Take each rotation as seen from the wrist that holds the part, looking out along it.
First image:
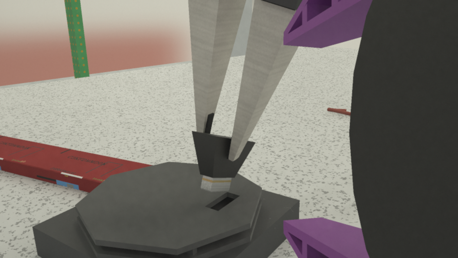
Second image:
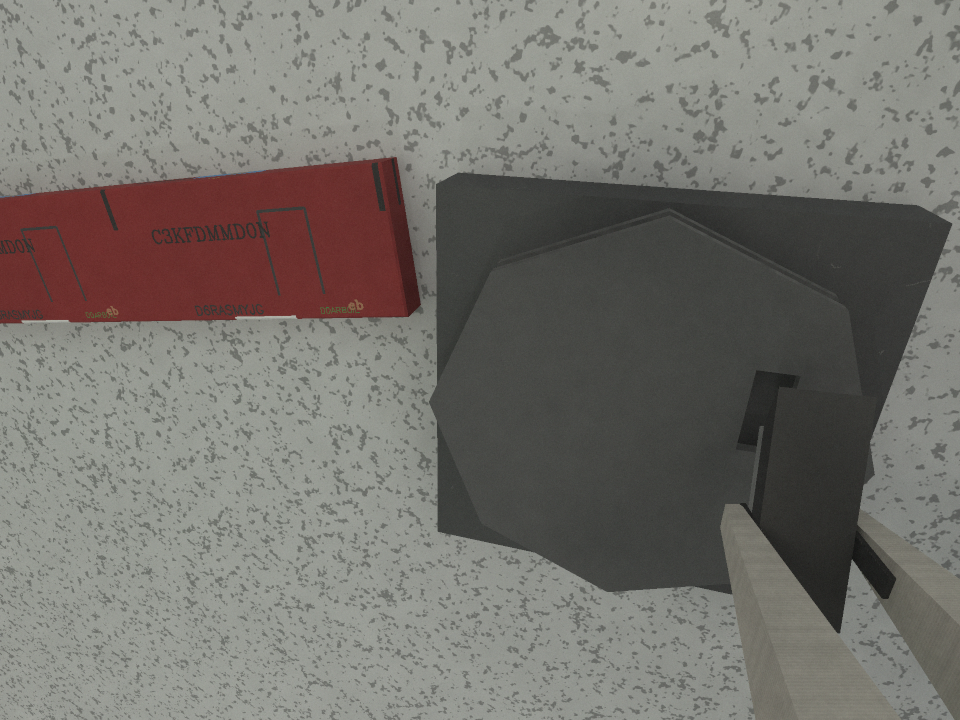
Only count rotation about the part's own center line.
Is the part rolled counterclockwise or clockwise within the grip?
clockwise

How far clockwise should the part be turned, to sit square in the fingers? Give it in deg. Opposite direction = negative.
-5
